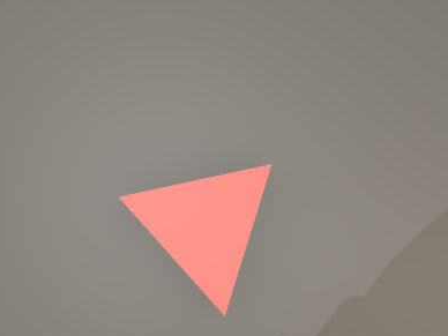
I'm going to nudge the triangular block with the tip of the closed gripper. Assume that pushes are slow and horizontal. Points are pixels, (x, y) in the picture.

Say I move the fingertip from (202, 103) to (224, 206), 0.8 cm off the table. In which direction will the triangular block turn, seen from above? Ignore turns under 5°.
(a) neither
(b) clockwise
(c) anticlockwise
b
